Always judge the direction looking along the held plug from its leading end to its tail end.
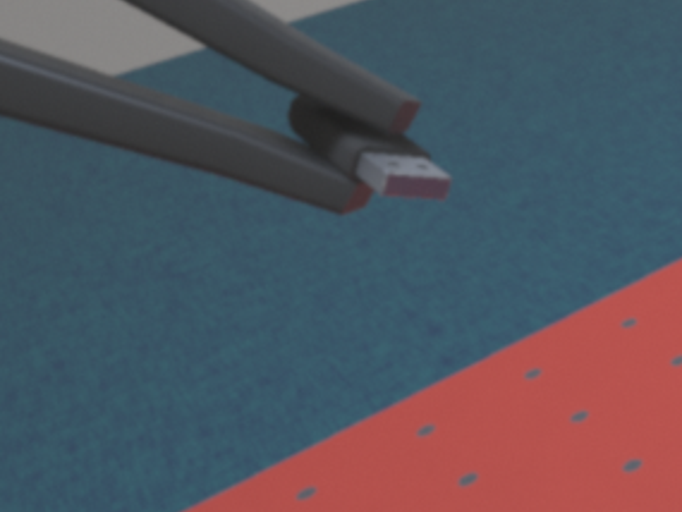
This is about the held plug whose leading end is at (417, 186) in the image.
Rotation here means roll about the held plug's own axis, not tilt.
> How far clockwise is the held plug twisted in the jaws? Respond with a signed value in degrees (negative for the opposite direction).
-15
